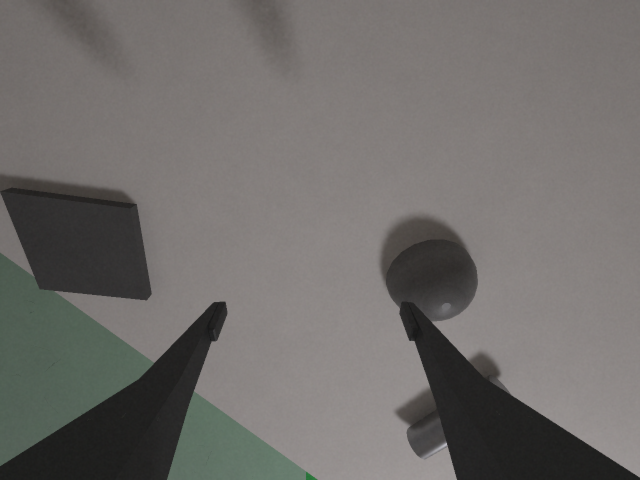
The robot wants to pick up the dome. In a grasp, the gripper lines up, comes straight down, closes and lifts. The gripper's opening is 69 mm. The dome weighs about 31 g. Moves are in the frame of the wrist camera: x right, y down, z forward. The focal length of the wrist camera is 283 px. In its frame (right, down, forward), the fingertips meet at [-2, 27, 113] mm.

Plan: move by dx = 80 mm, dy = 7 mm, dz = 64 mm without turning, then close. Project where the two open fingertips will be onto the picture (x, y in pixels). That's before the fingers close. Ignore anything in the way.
[388, 294] and [497, 294]

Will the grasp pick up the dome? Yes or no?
No

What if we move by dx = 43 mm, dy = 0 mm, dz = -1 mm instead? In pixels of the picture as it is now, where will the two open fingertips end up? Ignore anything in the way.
[336, 307] and [509, 307]

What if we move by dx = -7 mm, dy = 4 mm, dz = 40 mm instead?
[238, 296] and [365, 296]
